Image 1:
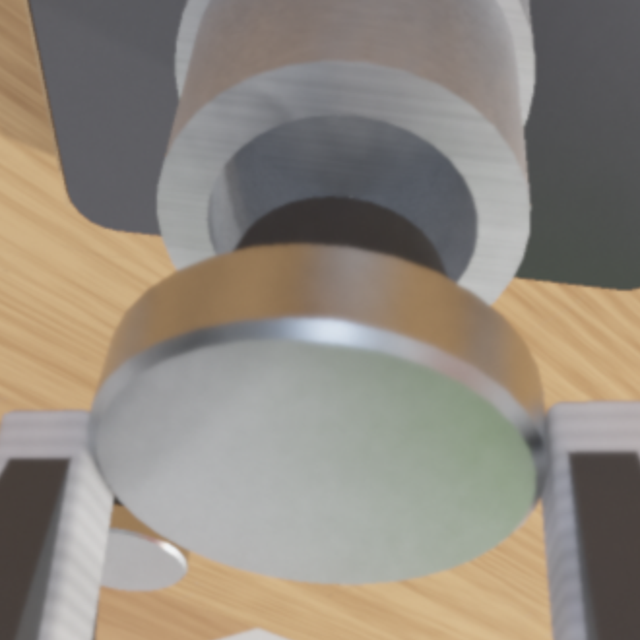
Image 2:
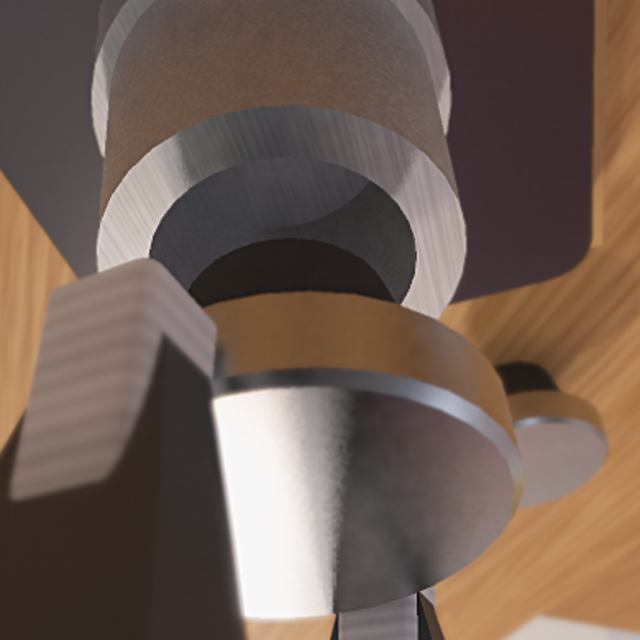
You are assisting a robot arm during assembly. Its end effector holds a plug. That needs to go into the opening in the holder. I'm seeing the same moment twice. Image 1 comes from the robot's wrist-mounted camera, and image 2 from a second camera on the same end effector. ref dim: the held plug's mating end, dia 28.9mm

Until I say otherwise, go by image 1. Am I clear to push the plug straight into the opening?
Yes. It's lined up and straight, so slide it straight in.
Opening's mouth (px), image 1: (341, 236)
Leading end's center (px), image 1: (338, 284)
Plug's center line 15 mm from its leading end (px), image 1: (324, 396)
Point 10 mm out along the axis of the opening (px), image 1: (336, 303)
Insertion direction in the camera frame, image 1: [0.06, -0.85, 0.53]
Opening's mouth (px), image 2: (283, 273)
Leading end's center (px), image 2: (287, 323)
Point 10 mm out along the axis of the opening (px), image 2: (288, 342)
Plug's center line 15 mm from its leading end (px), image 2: (294, 436)
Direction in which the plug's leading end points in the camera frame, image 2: [-0.06, -0.86, 0.51]
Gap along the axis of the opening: 7.3 mm
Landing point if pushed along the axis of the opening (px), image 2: (283, 273)
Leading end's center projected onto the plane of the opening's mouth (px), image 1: (342, 236)
